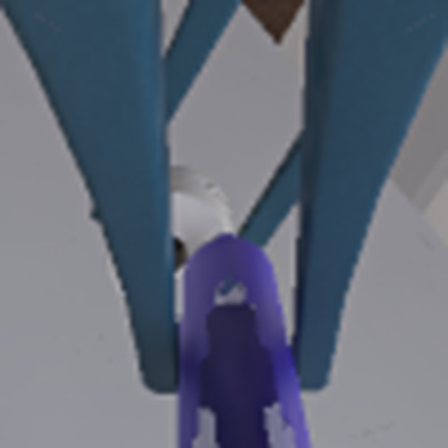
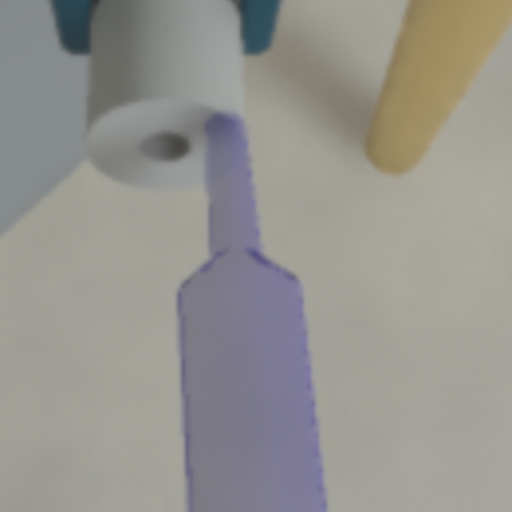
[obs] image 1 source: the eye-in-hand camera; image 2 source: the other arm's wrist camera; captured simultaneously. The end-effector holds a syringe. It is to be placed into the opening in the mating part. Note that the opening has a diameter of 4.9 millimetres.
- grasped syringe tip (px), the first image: x=225, y=246
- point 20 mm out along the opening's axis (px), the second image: x=164, y=340
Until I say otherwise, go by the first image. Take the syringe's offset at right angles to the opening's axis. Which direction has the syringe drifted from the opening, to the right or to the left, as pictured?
It has drifted to the right.
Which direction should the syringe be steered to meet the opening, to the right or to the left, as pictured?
It should be steered to the left.
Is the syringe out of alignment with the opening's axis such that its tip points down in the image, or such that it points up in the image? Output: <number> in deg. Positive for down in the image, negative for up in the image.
-2
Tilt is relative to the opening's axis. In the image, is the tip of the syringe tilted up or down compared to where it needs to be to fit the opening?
up
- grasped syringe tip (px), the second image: x=225, y=123
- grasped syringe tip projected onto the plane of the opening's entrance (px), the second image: x=224, y=119
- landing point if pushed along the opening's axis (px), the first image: x=225, y=246
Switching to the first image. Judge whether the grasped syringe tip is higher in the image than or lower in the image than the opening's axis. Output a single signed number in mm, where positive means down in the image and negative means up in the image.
-1.0
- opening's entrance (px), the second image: x=165, y=147
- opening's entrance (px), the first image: x=167, y=254
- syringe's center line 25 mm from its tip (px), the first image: x=230, y=301
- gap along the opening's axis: 0.4 mm
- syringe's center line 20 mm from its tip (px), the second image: x=241, y=322
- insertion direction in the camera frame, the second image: [0.00, -0.78, 0.63]
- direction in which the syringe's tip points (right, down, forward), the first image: [-0.03, -0.34, 0.94]
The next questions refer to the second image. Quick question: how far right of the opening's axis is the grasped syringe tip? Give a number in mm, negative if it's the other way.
5.6
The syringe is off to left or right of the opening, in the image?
Right
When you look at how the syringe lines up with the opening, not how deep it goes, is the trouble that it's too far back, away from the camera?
No
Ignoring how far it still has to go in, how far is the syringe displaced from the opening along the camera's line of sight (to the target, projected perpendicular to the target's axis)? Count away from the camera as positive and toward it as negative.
-4.4 mm
